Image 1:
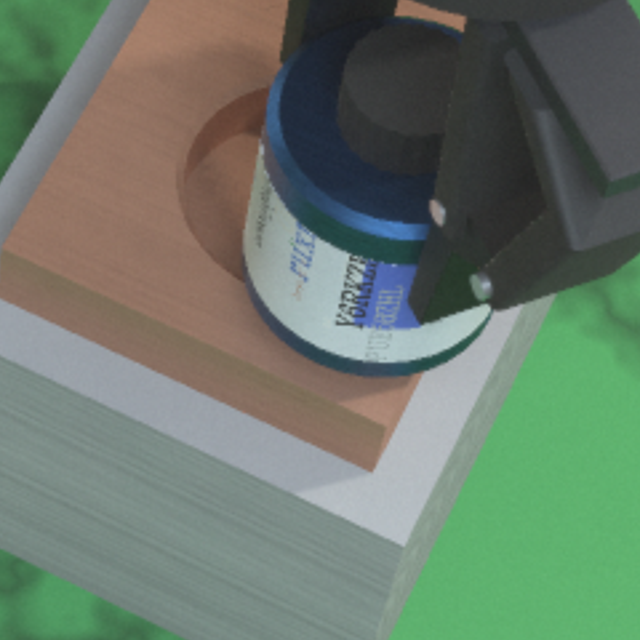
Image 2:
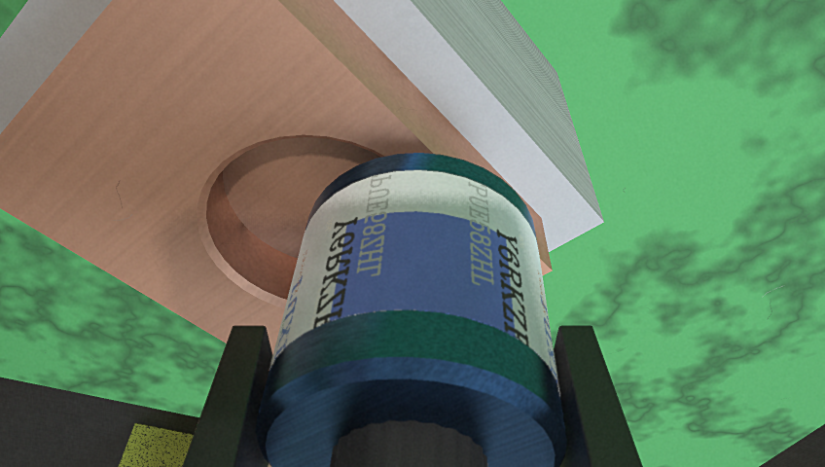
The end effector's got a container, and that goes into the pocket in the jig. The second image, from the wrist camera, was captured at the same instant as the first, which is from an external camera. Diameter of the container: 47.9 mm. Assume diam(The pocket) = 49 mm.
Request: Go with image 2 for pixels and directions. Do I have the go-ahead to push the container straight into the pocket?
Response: Not yet. Shift the container 21.5 mm to the left and 3.6 mm away from the viewer. Then guide it straight in.
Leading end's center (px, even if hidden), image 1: (368, 271)
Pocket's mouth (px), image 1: (313, 185)
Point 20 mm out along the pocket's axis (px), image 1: (326, 127)
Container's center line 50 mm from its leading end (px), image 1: (404, 118)
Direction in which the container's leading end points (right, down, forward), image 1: [-0.01, 0.60, 0.80]
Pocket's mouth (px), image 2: (319, 237)
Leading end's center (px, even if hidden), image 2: (420, 240)
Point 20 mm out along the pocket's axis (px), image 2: (306, 307)
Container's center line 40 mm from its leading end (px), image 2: (412, 405)
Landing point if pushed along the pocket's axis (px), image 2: (420, 234)
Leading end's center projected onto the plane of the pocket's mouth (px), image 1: (367, 276)
